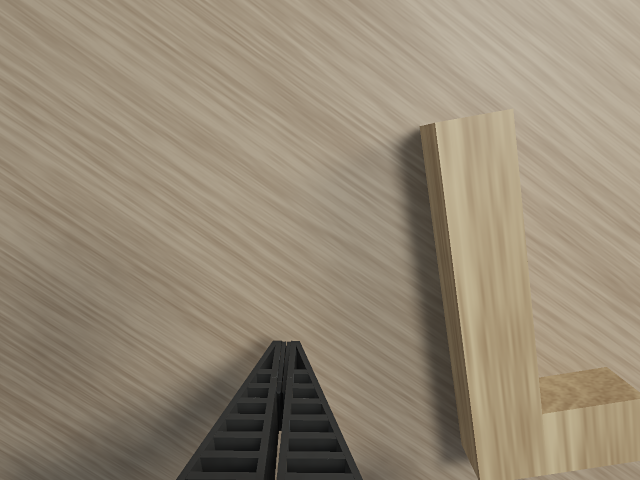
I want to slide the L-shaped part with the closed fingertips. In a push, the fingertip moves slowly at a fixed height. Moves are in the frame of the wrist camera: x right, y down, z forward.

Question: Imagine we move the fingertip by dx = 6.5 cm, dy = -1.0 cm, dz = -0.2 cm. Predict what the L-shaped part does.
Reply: It slides along with almost no turn.
